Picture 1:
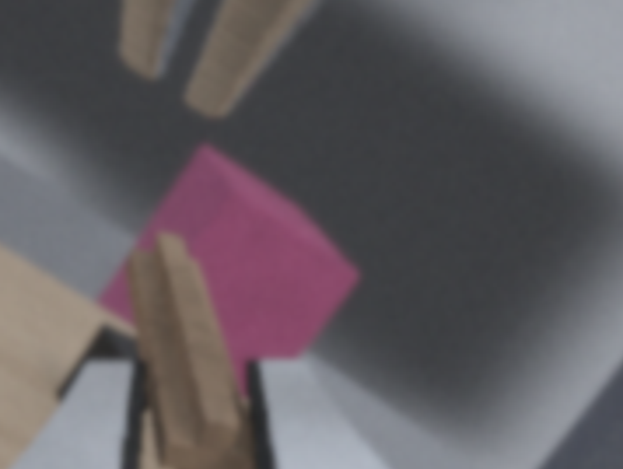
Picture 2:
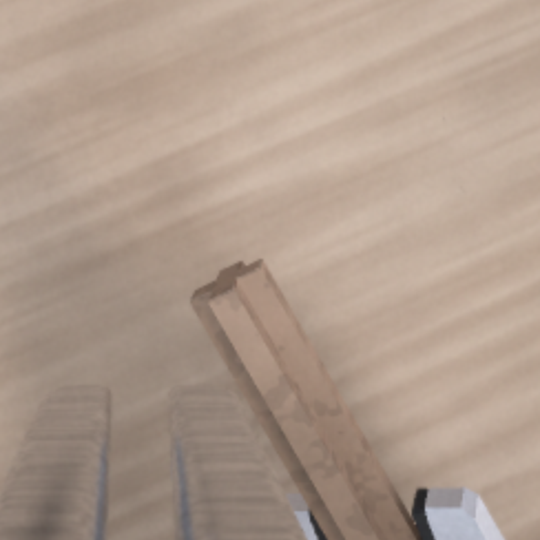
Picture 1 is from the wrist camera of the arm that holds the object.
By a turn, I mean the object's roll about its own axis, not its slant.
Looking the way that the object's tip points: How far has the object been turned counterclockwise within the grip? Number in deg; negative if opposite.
-16

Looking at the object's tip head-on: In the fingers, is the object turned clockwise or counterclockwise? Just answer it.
Counterclockwise

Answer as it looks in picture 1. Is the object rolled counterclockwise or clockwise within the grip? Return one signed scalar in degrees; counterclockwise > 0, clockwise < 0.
-16
